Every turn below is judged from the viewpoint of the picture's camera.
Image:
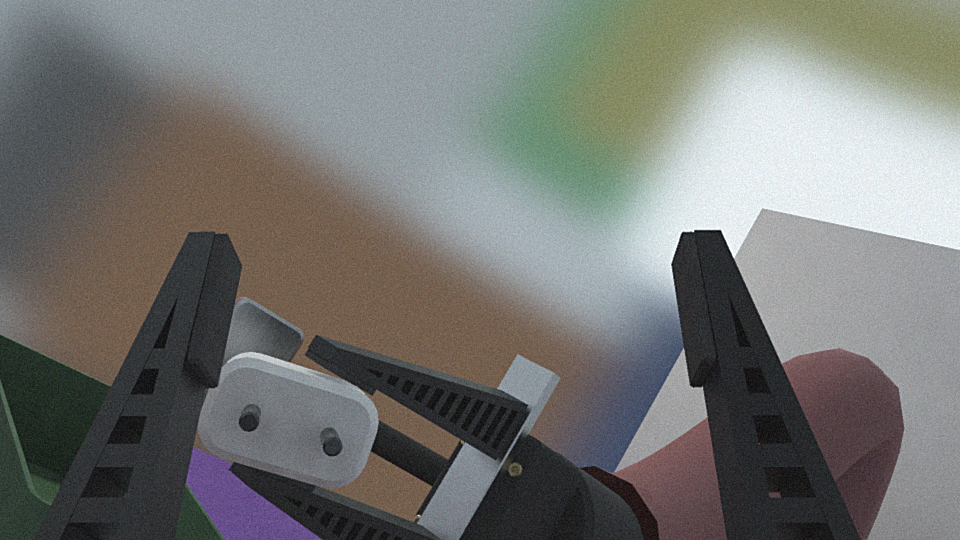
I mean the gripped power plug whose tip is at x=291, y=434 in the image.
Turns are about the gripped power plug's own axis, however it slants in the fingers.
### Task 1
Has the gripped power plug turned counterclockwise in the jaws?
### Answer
Yes
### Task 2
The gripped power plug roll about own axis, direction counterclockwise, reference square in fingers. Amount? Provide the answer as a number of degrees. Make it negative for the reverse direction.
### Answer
13
